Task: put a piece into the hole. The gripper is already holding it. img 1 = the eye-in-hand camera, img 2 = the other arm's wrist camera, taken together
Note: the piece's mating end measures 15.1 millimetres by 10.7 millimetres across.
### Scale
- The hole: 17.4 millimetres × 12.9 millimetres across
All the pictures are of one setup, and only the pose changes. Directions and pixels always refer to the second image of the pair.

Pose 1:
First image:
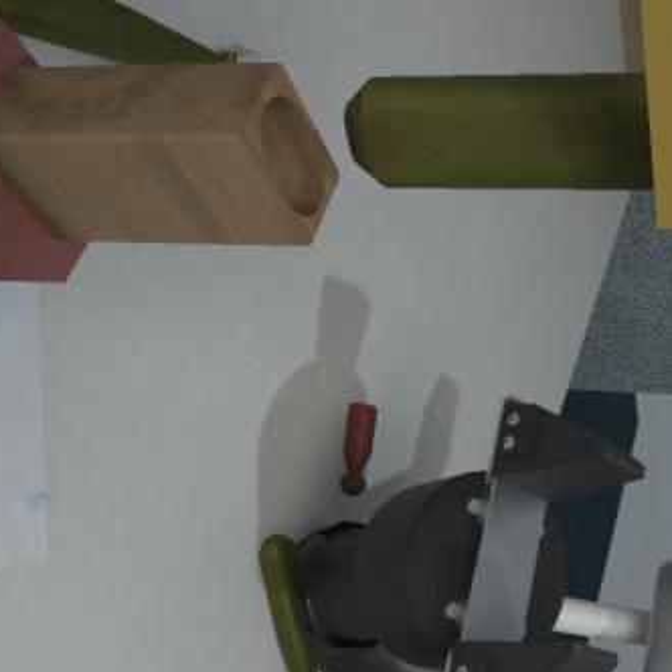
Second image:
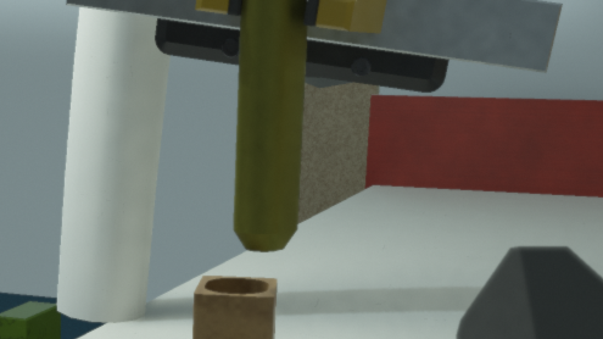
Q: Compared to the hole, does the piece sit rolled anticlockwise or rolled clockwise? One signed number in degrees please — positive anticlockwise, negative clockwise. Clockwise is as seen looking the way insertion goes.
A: -29
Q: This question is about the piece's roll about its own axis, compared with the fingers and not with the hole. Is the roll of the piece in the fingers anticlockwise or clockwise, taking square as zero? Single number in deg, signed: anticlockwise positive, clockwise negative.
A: -26
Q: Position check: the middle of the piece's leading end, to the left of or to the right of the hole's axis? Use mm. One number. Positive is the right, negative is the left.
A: 5.4
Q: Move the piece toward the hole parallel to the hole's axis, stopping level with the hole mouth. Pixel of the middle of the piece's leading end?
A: [263, 287]

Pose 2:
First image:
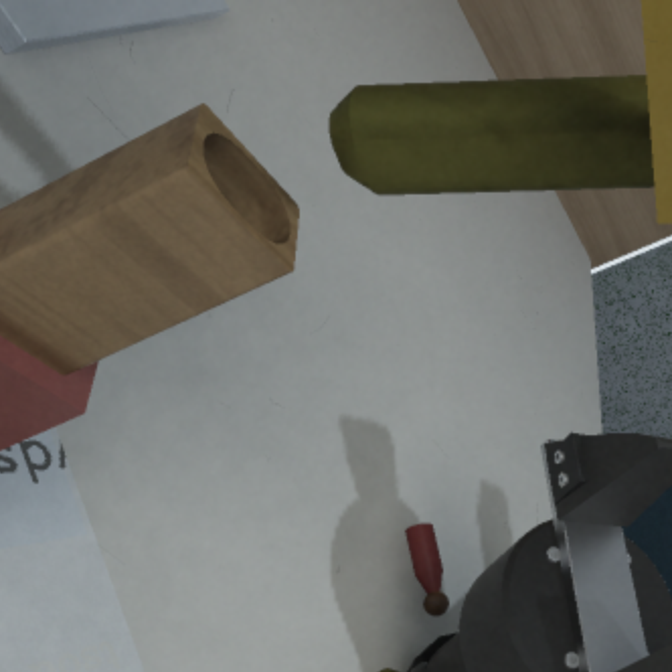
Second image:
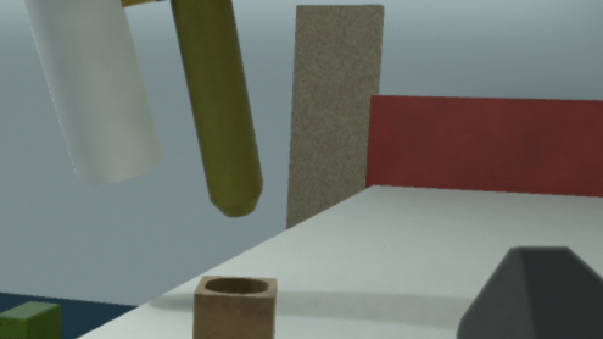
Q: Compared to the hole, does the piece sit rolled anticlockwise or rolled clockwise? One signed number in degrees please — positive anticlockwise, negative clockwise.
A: 0
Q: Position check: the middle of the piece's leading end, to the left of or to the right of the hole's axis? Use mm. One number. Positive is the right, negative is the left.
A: 0.0
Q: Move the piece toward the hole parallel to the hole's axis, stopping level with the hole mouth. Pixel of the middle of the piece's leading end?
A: [236, 285]

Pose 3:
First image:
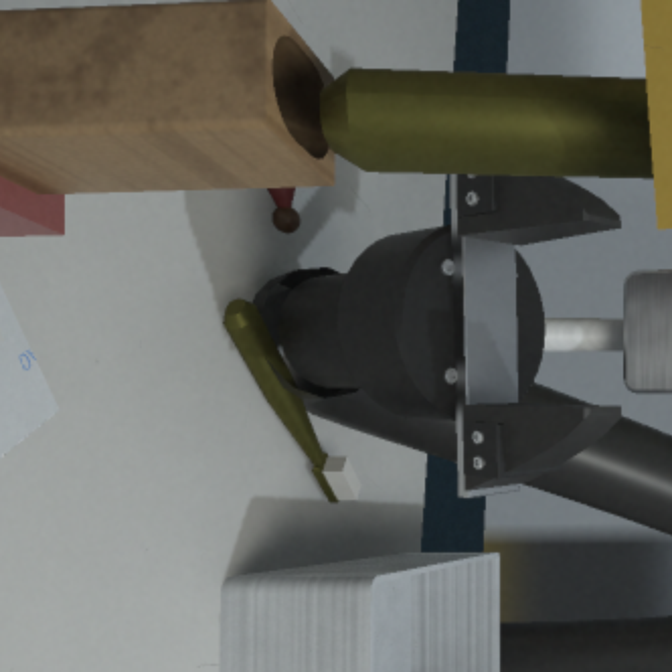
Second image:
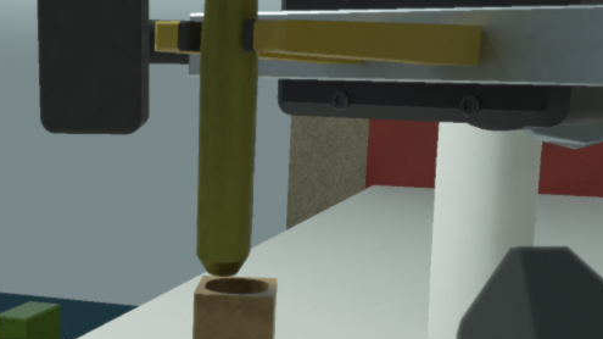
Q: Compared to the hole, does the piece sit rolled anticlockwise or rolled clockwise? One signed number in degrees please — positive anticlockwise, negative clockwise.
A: -2
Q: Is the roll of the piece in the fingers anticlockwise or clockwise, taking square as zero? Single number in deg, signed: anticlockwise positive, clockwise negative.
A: 28
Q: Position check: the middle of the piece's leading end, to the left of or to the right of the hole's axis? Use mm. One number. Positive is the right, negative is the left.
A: -2.9
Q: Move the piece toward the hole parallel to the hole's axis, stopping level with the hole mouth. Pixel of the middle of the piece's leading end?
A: [222, 285]

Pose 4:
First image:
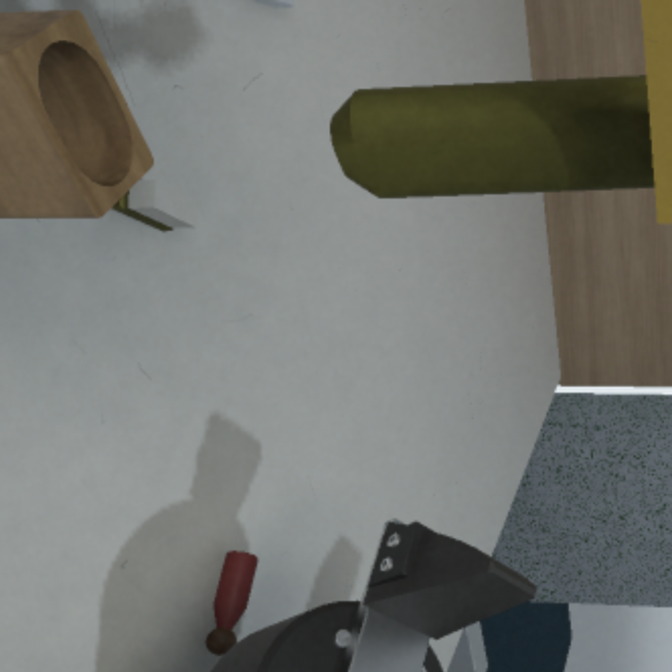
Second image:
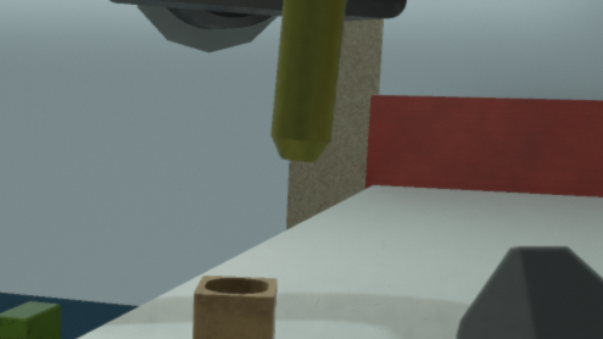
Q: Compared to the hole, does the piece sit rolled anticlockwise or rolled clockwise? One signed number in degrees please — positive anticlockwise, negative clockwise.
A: 10
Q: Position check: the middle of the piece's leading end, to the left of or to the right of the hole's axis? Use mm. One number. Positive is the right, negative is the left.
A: 11.0
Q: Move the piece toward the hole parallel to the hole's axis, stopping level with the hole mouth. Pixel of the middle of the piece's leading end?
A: [291, 297]
